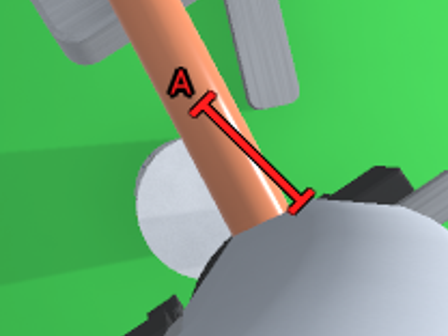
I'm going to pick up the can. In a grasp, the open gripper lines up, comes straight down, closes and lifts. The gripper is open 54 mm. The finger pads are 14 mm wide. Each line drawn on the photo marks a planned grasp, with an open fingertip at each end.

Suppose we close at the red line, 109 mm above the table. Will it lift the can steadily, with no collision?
No.
